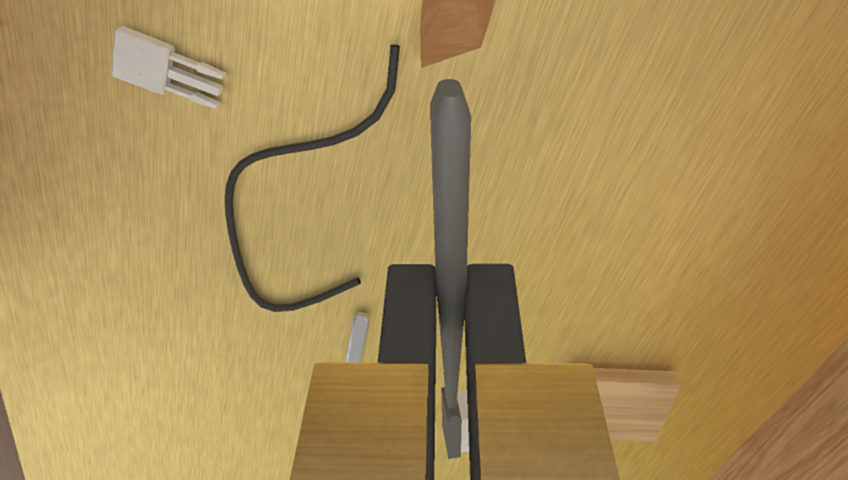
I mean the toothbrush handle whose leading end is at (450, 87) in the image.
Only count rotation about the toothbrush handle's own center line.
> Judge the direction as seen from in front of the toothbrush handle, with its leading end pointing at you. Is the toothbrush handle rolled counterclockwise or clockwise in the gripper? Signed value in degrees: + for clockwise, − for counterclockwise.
-10
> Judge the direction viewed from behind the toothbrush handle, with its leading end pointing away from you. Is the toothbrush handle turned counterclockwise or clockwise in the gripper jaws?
clockwise
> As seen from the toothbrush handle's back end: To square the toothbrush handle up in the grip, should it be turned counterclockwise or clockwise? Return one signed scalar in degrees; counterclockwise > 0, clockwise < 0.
10
